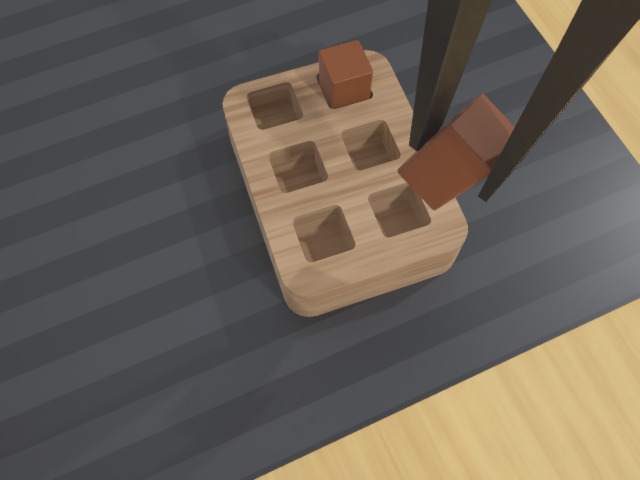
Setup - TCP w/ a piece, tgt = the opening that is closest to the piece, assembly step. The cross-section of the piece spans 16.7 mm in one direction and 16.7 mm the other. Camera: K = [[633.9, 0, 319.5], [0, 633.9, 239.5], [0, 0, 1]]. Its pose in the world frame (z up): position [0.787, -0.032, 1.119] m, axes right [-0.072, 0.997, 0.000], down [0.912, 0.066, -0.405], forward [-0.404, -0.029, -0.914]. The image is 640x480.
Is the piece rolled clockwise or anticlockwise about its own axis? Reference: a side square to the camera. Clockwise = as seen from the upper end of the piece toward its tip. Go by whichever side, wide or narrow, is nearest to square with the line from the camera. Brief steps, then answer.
Across its tip, its midline runs from (411, 155) to (449, 195)
Square to the camera, that would run from (413, 153) to (447, 197)
So it's rolled about 7° anticlockwise
Final answer: anticlockwise
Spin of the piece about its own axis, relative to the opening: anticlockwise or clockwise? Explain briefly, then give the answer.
Across its tip, its midline runs from (411, 155) to (449, 195)
Matched to the opening, that would run from (421, 150) to (439, 201)
So it's rolled about 29° anticlockwise
Final answer: anticlockwise
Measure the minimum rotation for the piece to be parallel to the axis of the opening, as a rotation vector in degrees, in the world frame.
[21, -3, 0]
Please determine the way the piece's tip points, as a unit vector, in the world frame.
[-0.06, -0.37, -0.93]
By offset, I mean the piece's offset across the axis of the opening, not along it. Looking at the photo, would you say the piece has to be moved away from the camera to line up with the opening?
Yes
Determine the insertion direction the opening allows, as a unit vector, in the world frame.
[0.00, 0.00, -1.00]
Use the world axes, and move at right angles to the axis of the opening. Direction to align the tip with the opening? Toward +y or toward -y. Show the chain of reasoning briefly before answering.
Move to the right ≈ -6.7 mm, along [0.23, 0.97, 0.00]
Move away from the viewer ≈ 7.3 mm, along [-0.97, 0.23, 0.00]
y: -6.7 × 0.97 + 7.3 × 0.23 = -4.8 mm
Final answer: -y
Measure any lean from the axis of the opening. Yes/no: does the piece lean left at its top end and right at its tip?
no
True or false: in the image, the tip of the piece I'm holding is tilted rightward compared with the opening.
False
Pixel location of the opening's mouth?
(399, 209)
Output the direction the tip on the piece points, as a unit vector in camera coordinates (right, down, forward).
[-0.36, 0.30, 0.88]
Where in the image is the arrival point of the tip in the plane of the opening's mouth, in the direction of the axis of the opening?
(412, 231)
